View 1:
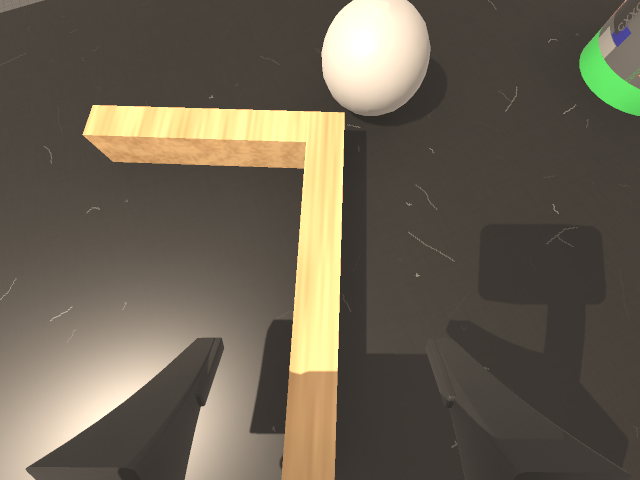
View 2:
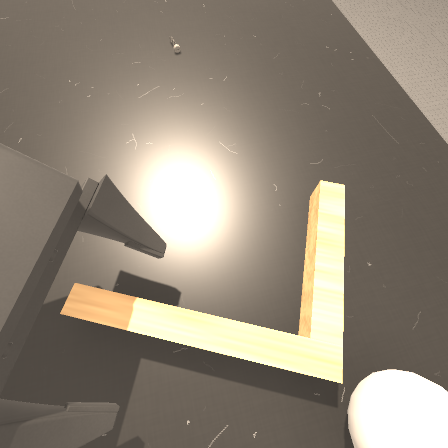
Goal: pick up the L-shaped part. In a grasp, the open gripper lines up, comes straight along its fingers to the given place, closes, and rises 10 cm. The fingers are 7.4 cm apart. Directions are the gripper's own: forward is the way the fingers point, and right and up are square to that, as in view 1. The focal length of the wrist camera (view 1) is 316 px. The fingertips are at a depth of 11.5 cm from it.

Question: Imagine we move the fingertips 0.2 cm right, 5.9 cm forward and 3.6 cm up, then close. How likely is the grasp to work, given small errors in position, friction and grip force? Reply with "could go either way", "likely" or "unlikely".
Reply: could go either way
